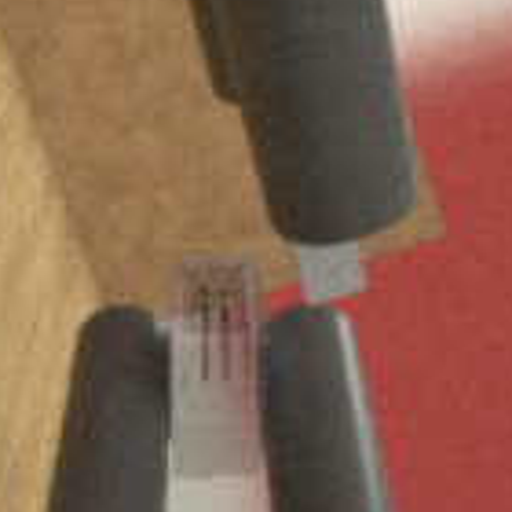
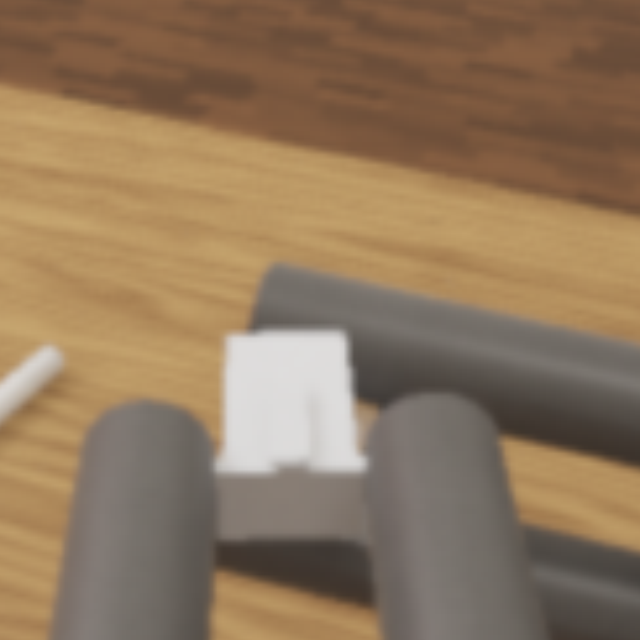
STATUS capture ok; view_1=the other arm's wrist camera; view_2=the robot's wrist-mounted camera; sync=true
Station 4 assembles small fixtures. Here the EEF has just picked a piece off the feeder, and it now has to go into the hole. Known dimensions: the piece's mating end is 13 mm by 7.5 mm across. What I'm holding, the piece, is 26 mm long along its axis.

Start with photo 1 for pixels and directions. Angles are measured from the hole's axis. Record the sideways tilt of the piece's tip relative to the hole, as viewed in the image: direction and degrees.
Right, 12.0°

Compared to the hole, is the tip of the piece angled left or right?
Right.

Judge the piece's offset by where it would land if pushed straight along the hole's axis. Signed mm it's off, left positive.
-14 mm

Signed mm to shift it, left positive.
14 mm

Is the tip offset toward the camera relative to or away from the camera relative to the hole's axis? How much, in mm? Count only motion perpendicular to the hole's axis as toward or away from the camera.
away, 6 mm

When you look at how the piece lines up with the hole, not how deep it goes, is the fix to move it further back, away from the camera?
No

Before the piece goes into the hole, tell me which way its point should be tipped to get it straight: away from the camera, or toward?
Toward

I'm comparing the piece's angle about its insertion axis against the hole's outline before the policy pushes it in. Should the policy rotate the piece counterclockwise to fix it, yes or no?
No.

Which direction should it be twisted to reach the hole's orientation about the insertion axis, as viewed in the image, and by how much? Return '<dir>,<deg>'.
clockwise,10.9
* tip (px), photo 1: (322, 265)
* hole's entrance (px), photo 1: (214, 297)
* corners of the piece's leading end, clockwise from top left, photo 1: (282, 243), (334, 226), (366, 289), (310, 307)
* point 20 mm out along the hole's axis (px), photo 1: (213, 166)
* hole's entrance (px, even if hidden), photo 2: (304, 482)
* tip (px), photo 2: (286, 361)
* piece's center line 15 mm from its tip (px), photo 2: (289, 438)
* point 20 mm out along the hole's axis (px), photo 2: (301, 560)
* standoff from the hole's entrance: 1 mm
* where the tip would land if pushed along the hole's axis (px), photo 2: (286, 357)
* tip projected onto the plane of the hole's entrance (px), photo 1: (322, 272)

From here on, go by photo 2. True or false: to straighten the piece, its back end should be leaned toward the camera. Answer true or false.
true

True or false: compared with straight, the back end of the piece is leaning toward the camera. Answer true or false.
false
